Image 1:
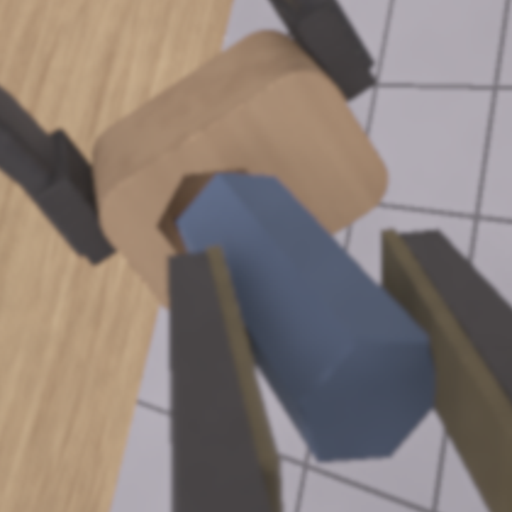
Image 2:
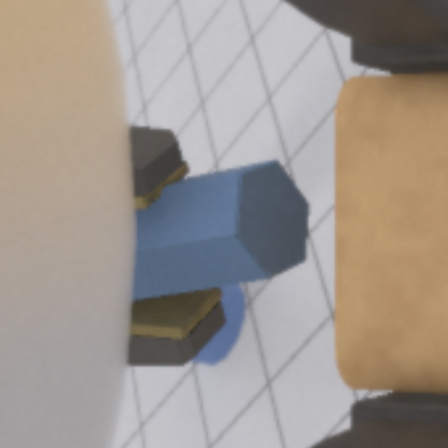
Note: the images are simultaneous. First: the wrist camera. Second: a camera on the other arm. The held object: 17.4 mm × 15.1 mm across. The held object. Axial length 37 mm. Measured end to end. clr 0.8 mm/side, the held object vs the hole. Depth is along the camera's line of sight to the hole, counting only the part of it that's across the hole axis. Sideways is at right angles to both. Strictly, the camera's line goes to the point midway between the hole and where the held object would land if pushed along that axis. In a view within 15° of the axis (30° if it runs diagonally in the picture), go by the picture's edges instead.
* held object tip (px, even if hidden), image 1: [233, 221]
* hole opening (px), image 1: [216, 219]
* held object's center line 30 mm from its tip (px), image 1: [342, 361]
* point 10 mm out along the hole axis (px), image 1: [230, 253]
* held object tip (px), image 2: [275, 217]
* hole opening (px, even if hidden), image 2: [383, 192]
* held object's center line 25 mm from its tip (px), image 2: [139, 241]
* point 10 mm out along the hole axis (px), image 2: [319, 193]
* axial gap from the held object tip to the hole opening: 13 mm
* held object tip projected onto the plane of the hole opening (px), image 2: [362, 217]
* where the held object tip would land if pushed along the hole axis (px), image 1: [214, 178]

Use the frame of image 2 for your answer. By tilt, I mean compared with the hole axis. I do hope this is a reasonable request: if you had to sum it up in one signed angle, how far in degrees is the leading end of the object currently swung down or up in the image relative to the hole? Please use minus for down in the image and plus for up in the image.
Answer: +8°

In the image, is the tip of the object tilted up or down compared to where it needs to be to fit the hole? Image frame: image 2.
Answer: up

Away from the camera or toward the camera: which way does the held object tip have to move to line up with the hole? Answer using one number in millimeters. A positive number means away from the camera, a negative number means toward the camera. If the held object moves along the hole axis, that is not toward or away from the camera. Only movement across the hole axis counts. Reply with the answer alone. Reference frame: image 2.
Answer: 6

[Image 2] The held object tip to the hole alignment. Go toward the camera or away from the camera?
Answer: away

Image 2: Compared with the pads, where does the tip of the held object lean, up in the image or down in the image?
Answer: up

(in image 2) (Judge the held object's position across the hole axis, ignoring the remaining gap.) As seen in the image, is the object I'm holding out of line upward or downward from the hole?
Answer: downward

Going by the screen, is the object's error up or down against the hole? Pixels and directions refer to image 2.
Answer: The error is down on the screen.

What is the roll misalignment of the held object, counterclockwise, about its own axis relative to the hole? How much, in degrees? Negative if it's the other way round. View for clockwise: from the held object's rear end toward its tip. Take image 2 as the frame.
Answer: -14

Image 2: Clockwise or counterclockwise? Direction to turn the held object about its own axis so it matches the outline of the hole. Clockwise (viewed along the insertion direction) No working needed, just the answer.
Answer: counterclockwise

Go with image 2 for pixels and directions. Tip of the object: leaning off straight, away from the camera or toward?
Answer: Toward

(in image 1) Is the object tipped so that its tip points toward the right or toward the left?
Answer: Its tip points toward the left.

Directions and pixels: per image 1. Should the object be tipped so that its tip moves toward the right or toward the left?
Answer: Its tip should move toward the right.
